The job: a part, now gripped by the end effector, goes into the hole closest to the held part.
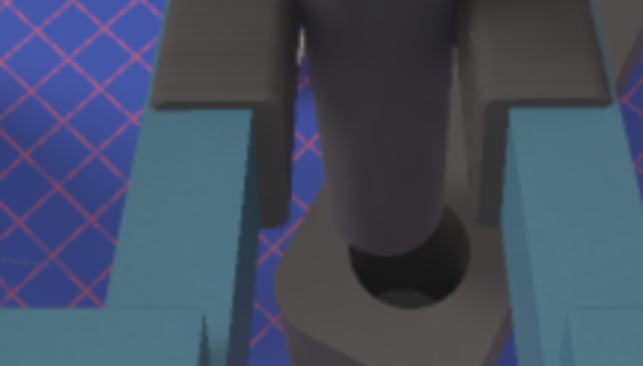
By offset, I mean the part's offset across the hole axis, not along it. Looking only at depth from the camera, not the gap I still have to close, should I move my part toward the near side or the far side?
Toward the near side.
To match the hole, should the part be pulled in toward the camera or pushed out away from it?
Pulled in
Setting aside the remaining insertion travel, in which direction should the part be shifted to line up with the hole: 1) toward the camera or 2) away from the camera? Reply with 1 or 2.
1
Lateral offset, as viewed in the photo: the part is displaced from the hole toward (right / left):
Left
